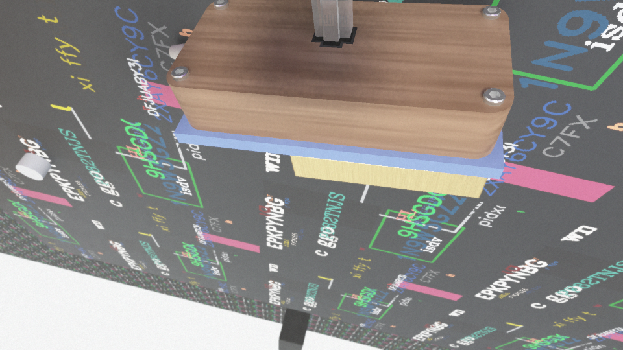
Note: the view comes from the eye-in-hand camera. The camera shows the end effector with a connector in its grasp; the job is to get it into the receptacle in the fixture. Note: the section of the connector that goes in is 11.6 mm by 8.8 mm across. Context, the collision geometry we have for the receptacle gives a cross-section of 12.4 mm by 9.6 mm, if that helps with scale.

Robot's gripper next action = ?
It's lined up and straight, so push it straight in.
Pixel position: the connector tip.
(334, 31)
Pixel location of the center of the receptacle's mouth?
(334, 34)
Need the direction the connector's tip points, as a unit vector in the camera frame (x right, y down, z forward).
[0.11, 0.56, 0.82]
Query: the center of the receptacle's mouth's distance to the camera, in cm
14.4 cm
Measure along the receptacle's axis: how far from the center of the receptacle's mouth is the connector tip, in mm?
1.1 mm
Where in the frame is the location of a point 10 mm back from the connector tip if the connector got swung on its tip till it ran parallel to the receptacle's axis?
(332, 3)
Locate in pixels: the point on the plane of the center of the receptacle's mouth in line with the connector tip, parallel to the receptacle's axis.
(334, 34)
